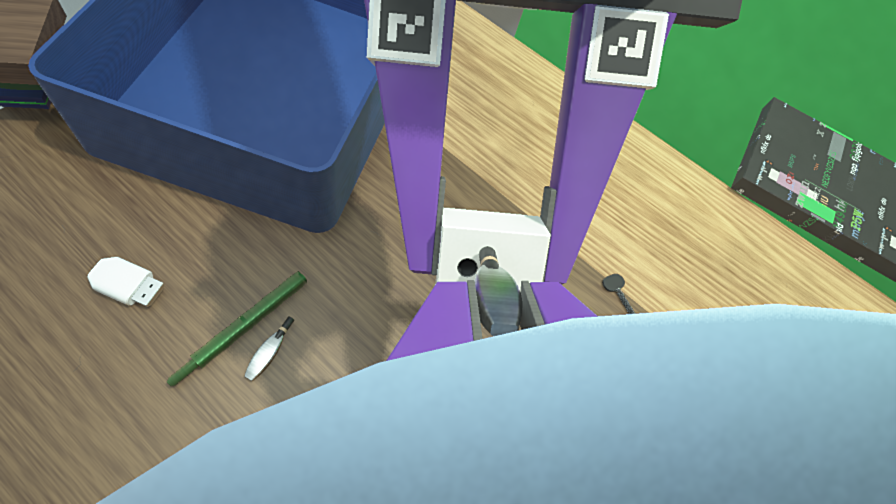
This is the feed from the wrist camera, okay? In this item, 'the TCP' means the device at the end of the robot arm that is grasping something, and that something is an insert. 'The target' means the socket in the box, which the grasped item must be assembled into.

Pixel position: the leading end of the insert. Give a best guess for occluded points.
[487, 253]
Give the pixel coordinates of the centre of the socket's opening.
[467, 267]
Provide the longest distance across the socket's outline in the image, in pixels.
19
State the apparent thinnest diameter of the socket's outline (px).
17
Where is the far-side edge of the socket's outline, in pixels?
[468, 276]
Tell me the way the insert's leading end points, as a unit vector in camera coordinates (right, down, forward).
[-0.01, -0.35, 0.94]
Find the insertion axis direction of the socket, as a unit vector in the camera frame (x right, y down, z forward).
[-0.01, -0.35, 0.94]
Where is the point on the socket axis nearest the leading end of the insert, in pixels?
[467, 271]
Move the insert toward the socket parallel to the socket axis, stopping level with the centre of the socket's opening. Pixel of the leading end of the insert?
[486, 250]
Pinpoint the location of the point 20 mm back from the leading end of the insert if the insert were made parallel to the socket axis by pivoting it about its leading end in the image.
[494, 288]
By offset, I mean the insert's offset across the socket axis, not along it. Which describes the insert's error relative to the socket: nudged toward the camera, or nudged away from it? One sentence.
It's nudged toward the camera.
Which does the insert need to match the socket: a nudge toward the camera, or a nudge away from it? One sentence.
It needs a nudge away from the camera.
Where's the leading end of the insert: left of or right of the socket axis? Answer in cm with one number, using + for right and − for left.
0.53
